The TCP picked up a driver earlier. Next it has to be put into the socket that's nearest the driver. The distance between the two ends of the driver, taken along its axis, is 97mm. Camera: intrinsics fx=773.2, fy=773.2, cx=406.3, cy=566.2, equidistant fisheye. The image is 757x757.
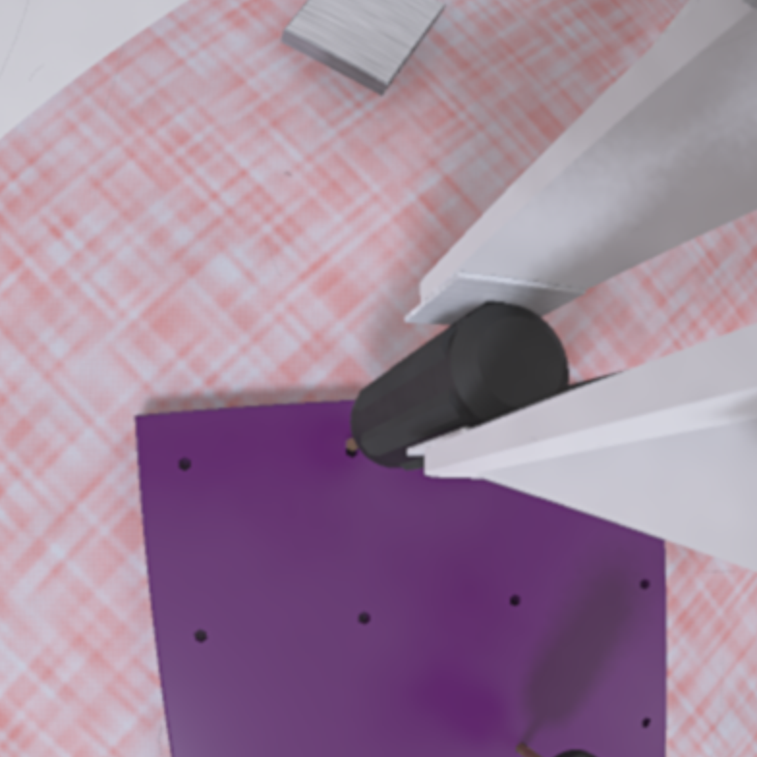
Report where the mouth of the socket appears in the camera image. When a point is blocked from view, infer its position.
(352, 451)
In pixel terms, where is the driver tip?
(351, 444)
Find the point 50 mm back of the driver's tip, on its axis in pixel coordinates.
(415, 412)
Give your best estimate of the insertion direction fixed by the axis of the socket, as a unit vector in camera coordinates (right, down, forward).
[-0.26, -0.09, 0.96]
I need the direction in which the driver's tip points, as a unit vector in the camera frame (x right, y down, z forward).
[-0.32, -0.02, 0.95]
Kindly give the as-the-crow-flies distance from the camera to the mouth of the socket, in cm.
20.5 cm
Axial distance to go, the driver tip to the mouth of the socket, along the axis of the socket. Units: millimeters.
Unclear when looking along the axis: about 0 to 9 mm. A side view would settle it.
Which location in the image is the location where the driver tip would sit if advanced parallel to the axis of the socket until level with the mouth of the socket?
(351, 444)
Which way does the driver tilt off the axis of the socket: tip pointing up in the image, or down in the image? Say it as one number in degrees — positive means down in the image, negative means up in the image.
4.1
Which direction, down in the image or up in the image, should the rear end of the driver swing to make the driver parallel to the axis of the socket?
down
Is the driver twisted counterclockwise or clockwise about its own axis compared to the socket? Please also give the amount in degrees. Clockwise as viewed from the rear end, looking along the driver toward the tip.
Hard to tell from this view: somewhere between 33.0° clockwise and 3.0° counterclockwise. A closer look or another angle would help.
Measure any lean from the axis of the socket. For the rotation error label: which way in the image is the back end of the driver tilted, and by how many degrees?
Right, 3.6°
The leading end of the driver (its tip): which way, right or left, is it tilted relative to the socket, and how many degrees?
Left, 3.6°
